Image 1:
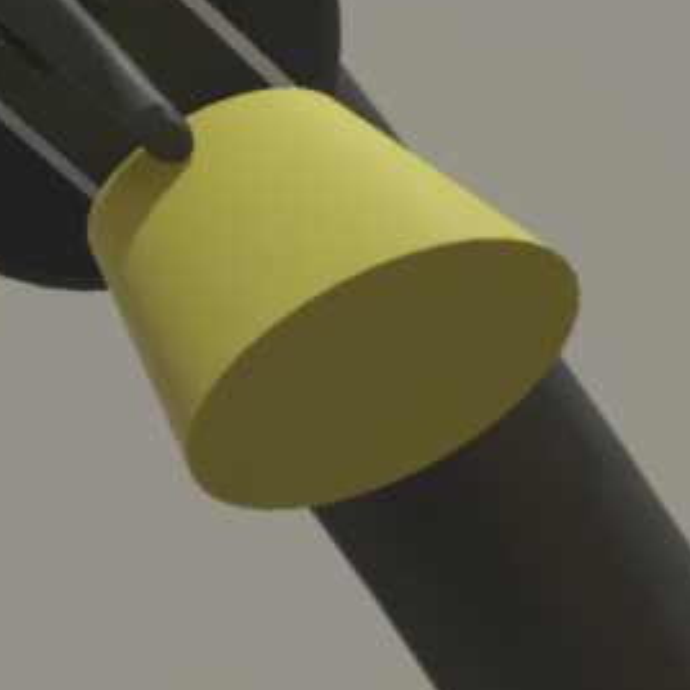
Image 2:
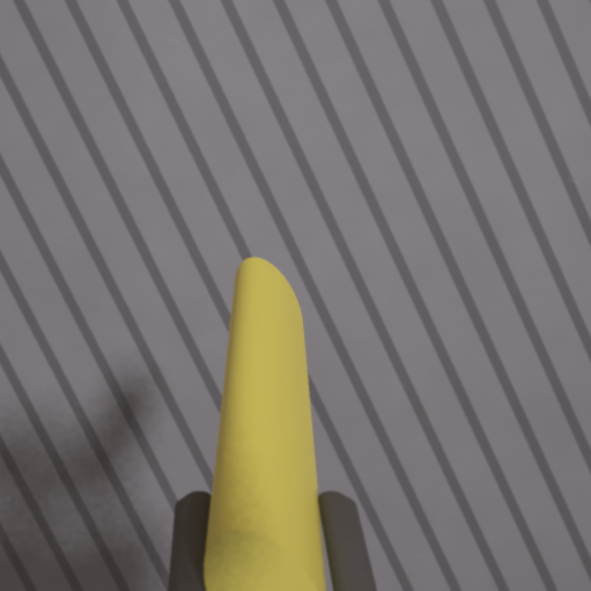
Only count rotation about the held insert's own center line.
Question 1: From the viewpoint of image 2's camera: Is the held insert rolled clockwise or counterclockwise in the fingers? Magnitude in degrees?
21° counterclockwise
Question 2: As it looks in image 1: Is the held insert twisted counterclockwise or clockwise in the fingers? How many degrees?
21° clockwise
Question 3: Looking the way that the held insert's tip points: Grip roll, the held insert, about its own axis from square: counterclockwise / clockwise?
counterclockwise
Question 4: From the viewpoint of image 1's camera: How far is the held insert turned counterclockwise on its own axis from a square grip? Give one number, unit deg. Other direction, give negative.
-21
